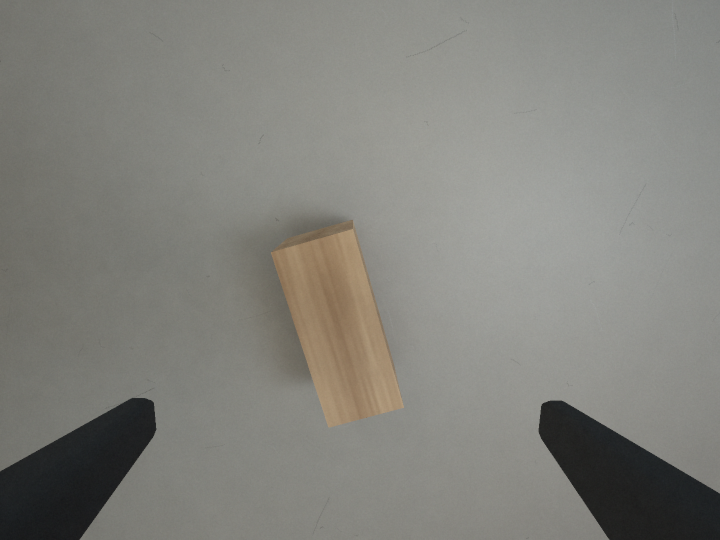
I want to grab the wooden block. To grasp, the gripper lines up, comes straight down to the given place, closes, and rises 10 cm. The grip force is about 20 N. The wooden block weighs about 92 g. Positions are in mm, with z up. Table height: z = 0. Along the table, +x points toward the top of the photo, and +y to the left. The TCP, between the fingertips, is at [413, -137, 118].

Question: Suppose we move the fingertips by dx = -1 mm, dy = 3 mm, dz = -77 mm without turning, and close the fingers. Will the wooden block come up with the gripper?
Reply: Yes.

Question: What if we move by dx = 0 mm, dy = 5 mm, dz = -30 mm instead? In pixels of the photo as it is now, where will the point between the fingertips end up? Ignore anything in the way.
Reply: [335, 373]

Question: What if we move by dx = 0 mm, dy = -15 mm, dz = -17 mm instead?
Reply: [394, 388]

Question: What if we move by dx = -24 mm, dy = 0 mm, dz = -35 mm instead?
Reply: [350, 424]

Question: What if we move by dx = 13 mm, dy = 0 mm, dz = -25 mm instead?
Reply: [349, 344]
